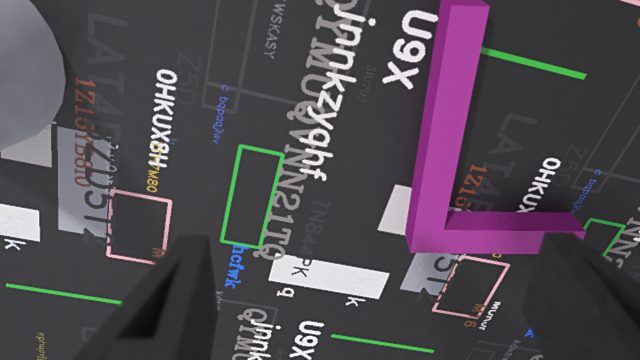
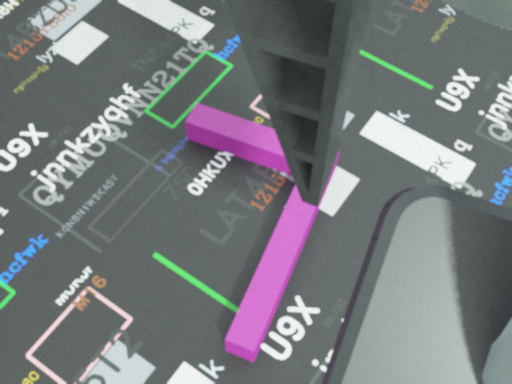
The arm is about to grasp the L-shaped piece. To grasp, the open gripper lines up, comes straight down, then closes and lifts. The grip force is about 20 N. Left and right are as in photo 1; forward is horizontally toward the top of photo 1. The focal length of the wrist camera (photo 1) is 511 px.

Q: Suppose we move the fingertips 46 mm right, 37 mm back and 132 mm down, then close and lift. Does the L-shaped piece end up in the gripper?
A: Yes.

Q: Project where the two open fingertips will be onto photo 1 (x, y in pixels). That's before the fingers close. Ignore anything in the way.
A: (375, 126) and (502, 126)

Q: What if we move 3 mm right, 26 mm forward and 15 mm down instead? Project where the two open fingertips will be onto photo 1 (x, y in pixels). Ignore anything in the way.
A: (229, 96) and (551, 96)

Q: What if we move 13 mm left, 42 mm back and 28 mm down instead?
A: (196, 323) and (406, 321)

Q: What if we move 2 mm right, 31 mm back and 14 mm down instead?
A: (248, 335) and (488, 332)
